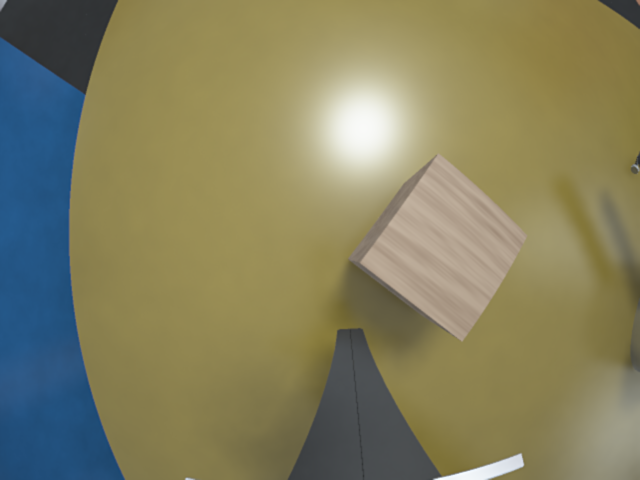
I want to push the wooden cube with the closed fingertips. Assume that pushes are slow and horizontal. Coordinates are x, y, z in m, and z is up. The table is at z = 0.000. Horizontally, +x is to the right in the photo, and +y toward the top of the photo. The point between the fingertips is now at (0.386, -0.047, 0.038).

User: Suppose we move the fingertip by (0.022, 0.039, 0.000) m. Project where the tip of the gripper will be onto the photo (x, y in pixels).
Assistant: (400, 244)

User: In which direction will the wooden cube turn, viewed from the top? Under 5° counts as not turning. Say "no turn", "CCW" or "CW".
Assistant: CW
